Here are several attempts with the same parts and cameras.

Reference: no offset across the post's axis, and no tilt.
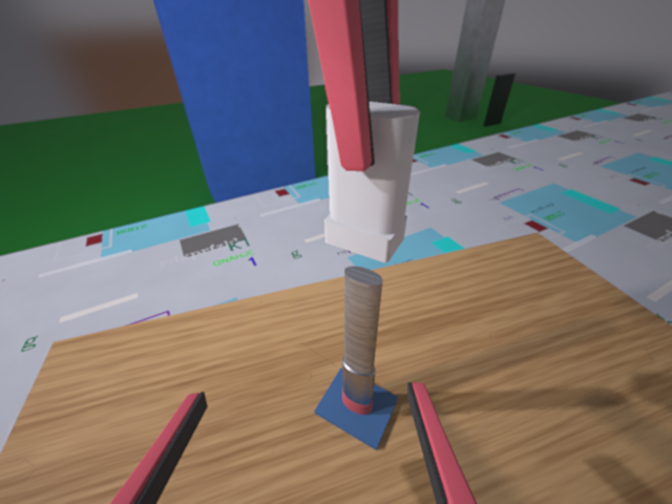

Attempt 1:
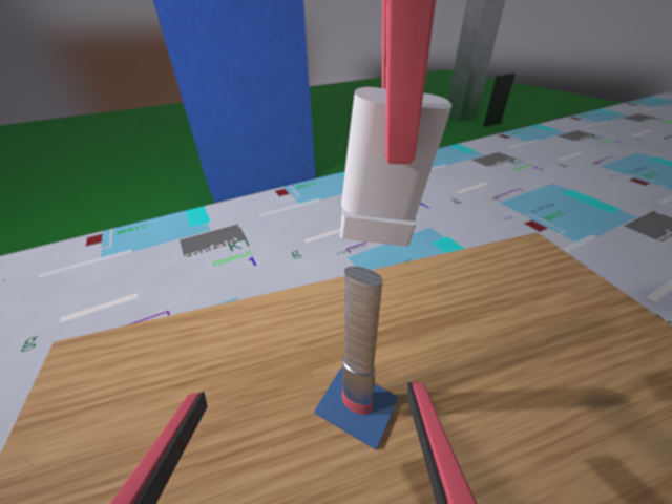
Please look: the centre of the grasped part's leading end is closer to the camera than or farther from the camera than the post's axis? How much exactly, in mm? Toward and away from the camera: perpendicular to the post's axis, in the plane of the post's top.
3.7 mm farther
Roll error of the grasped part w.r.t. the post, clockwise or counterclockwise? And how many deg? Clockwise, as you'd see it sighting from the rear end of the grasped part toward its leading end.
26° counterclockwise
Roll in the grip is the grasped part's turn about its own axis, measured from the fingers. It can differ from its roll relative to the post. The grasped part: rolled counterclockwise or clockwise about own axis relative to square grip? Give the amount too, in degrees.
0°
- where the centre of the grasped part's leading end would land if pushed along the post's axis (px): [371, 269]

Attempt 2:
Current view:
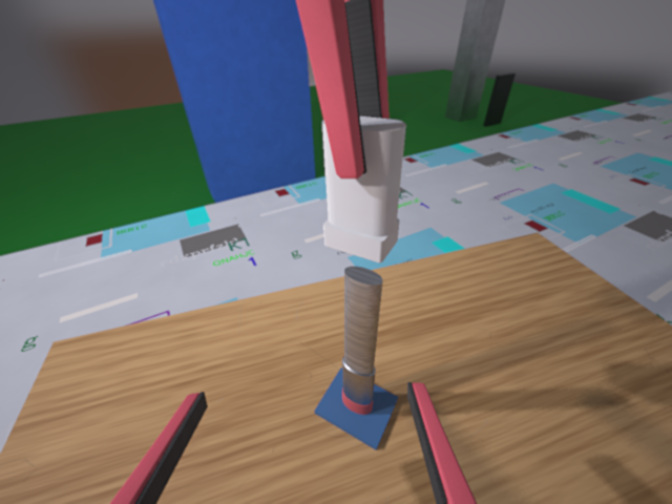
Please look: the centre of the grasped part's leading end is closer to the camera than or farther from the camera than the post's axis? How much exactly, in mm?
5.9 mm farther
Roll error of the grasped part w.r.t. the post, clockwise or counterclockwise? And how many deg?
0°
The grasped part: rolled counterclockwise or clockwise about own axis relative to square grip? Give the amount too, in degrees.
0°
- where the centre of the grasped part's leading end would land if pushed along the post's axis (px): [360, 264]

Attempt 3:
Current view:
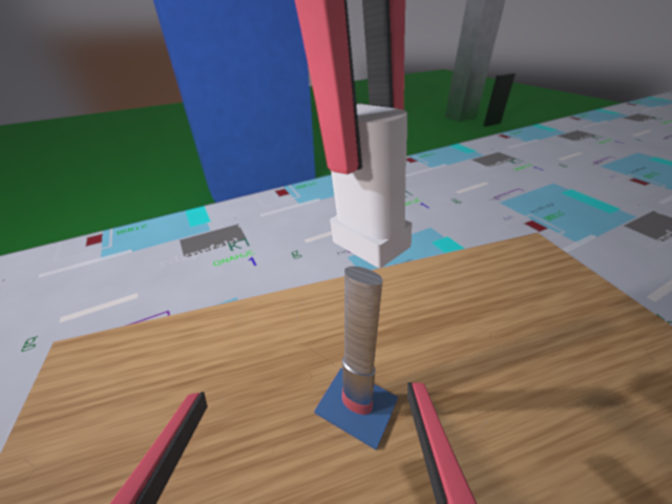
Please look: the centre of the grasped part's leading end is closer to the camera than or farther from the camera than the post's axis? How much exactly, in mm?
0.6 mm closer
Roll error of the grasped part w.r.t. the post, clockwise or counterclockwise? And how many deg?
19° clockwise
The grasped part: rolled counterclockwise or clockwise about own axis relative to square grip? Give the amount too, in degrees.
6° clockwise
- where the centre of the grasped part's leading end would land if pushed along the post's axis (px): [368, 276]

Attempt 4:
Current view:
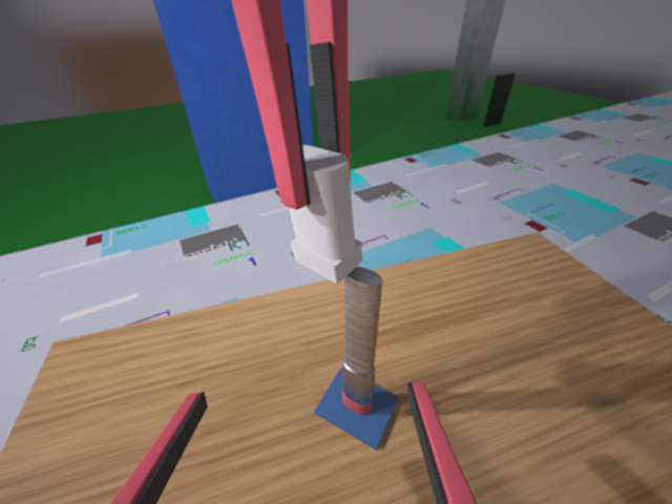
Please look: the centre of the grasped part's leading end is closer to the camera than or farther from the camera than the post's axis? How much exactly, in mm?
7.2 mm farther
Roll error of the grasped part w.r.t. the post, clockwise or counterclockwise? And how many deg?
11° clockwise
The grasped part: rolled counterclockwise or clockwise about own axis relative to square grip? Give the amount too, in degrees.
1° clockwise
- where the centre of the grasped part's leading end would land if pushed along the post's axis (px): [328, 262]

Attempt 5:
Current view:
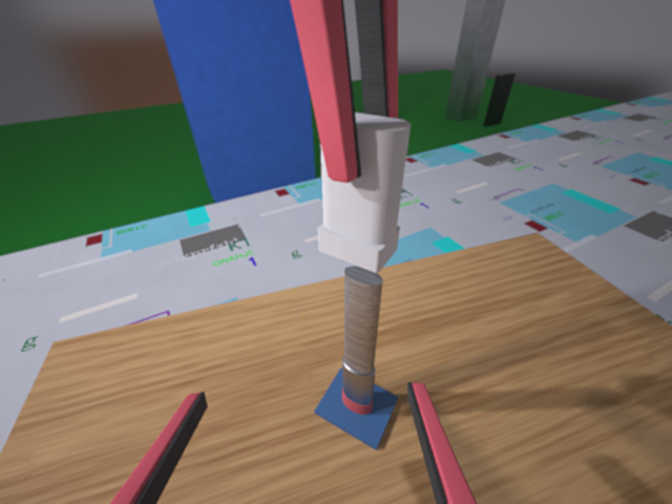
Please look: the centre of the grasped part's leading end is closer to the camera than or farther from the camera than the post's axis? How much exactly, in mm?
1.7 mm closer
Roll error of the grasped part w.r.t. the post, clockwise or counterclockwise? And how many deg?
2° clockwise
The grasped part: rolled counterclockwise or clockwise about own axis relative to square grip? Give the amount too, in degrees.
7° counterclockwise
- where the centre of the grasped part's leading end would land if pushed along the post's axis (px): [357, 278]

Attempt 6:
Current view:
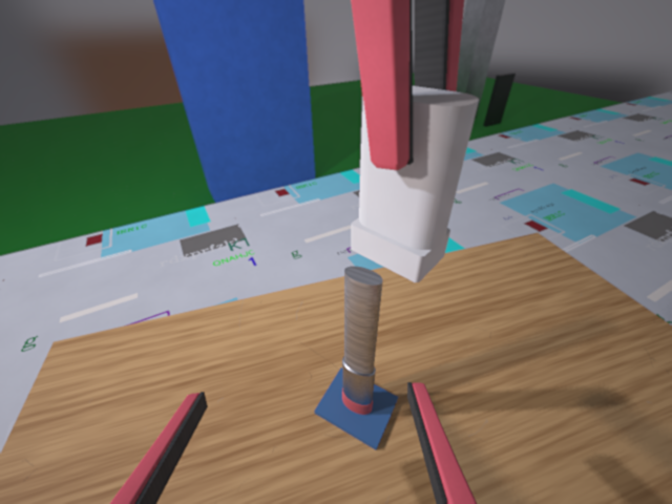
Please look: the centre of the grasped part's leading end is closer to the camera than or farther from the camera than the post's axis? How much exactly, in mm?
13.2 mm closer
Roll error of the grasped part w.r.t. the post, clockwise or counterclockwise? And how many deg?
12° clockwise
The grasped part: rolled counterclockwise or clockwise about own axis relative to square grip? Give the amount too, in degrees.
0°
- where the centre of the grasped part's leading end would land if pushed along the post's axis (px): [389, 304]

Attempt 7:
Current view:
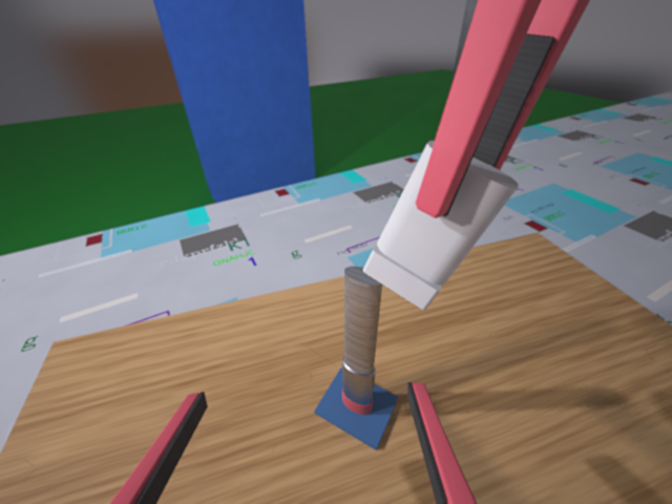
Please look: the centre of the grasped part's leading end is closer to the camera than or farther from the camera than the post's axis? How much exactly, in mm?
8.0 mm closer
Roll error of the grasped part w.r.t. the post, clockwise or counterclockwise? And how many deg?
0°
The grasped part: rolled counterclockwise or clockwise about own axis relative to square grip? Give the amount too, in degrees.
19° counterclockwise
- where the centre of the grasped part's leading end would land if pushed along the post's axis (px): [397, 294]
